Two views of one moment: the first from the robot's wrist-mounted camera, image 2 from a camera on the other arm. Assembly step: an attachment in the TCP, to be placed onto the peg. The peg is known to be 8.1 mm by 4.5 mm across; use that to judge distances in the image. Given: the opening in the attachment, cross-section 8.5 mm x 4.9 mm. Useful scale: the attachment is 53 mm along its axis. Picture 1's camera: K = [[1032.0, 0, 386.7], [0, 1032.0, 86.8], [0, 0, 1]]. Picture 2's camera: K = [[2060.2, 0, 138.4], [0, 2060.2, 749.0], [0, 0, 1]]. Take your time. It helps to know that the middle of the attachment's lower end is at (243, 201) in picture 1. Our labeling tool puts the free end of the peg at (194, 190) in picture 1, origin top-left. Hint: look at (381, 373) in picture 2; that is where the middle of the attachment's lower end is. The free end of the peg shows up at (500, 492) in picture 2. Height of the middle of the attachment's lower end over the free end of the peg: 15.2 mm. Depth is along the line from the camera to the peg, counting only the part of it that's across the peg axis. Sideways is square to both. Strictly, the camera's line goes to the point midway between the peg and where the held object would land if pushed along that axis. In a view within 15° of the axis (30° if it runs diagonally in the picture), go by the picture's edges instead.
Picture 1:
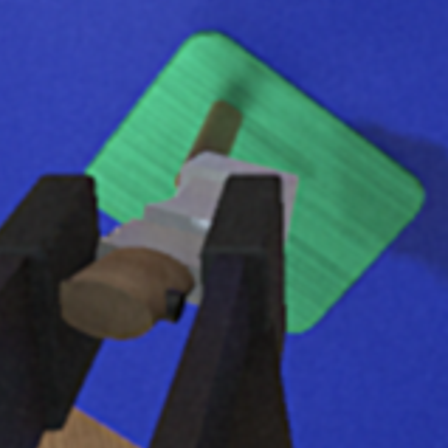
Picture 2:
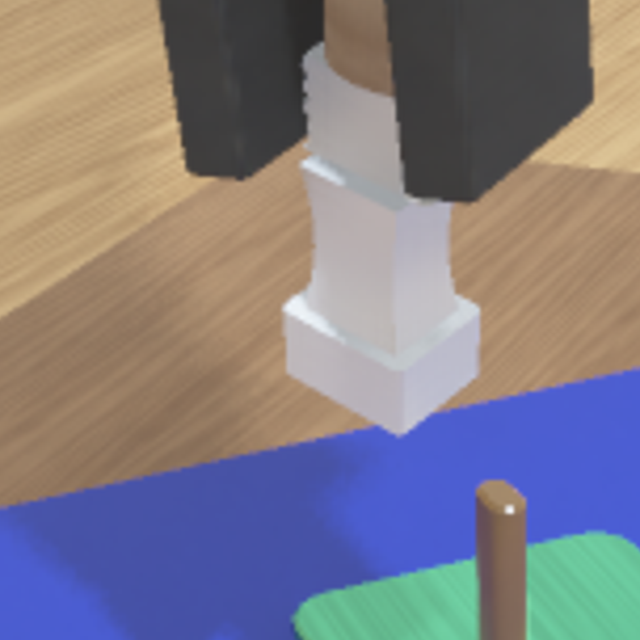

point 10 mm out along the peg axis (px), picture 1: (183, 215)
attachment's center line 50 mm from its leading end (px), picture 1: (112, 302)
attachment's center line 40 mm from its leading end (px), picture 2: (380, 59)
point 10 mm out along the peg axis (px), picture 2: (500, 414)
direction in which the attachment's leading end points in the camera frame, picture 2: [0.09, 0.63, 0.77]
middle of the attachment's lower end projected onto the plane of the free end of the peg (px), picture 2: (387, 493)
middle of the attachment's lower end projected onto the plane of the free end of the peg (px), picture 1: (256, 163)
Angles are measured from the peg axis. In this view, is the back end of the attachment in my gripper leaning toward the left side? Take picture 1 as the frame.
Yes
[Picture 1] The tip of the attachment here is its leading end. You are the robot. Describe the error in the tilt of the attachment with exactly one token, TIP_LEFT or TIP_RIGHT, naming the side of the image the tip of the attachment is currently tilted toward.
TIP_RIGHT
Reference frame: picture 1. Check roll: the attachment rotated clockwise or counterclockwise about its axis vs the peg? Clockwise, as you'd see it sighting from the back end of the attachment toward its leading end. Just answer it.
counterclockwise
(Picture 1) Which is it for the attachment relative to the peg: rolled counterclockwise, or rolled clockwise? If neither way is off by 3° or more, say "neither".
counterclockwise
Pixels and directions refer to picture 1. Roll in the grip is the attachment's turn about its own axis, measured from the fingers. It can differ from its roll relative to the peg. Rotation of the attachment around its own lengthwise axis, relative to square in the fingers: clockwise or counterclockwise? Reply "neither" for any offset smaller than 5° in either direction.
clockwise
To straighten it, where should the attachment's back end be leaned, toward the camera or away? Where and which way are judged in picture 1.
It should be leaned away from the camera.
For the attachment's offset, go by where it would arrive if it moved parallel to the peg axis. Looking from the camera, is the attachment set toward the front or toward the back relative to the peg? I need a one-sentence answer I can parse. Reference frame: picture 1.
It is set toward the front.
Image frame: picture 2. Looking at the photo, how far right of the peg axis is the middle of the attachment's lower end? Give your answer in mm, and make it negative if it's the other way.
-13
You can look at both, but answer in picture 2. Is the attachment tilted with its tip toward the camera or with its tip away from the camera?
It's tilted 16° with its tip away from the camera.
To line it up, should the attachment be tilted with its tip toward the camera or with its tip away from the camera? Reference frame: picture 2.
Tilt it 16° with its tip toward the camera.
